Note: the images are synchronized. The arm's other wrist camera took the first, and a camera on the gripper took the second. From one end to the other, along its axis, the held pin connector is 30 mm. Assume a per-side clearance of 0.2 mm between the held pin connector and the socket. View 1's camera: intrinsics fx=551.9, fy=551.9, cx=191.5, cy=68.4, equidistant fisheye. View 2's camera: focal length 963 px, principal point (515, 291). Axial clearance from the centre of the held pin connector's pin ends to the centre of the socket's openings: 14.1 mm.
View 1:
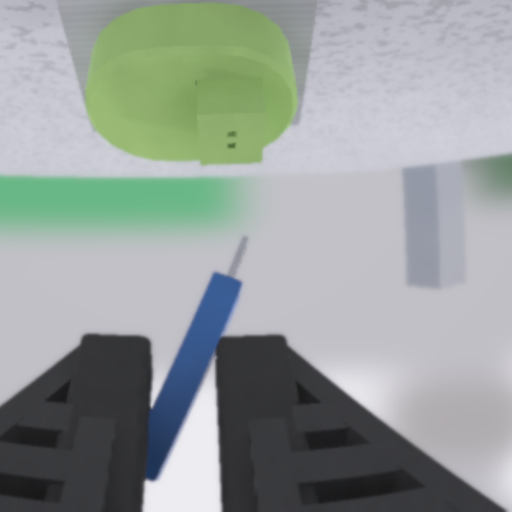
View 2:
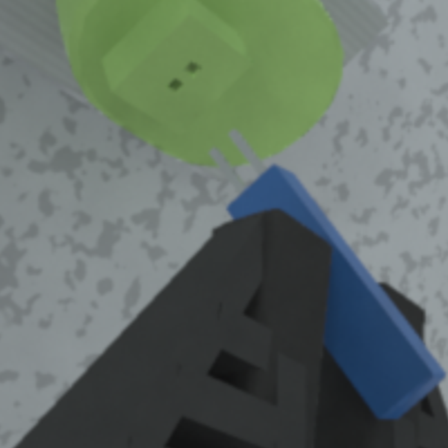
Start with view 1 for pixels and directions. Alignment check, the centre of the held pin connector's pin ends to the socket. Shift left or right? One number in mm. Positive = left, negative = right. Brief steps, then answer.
Leading end at (245, 241), socket at (231, 140)
Gap along the axis ≈ 14.1 mm
Pushed straight in, it lands at (238, 148)
Its miss has a component of 6.9 px right
Scale that way ≈ 7.42 px/mm
Offset = 6.9 / 7.42 = 0.9 mm
Answer: 0.9
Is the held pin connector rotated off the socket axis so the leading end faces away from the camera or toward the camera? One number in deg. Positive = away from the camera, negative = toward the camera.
0
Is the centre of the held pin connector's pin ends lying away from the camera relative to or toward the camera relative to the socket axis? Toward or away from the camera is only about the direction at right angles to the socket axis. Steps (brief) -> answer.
View 1: leading end at (245, 241), socket at (231, 140)
View 2: leading end at (223, 141), socket at (184, 77)
Let g be the gap along the axis, d the offset away from view 1's camera, and s the offset to the right in view 1
s ≈ 0.9 mm
In view 1 it looks 12.5 mm out along the axis: 0.8 g + 0.6 d = 12.5
In view 2 it looks 6.5 mm out along the axis: 0.56 g - 0.45 d - 0.69 s = 6.5
Solving: g = 14.2 mm, d = 1.9 mm
Answer: away
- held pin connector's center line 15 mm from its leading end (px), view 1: (197, 353)
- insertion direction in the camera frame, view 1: [0.00, -0.72, 0.70]
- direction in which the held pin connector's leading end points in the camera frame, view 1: [0.39, -0.69, 0.61]
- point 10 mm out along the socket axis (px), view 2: (207, 134)
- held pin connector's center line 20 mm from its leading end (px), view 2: (345, 305)
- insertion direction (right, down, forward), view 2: [-0.43, -0.68, 0.59]
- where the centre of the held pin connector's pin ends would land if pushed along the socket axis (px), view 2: (188, 59)
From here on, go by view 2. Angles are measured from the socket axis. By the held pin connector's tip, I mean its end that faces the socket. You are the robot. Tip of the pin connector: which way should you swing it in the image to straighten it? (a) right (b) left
a
